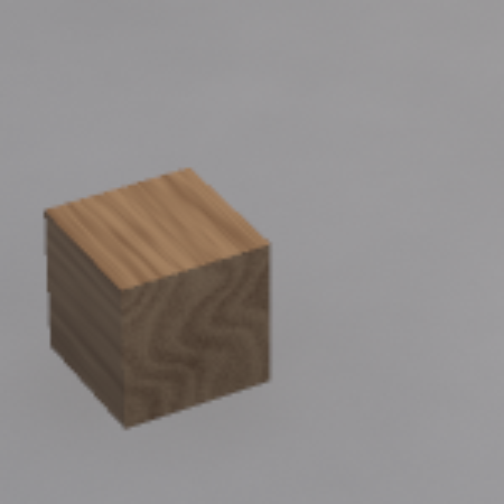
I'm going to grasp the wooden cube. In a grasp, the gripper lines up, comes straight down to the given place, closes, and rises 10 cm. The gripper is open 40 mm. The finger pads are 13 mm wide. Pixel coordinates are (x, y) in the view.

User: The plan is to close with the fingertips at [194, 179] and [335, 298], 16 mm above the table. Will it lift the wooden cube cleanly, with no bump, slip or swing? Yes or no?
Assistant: No
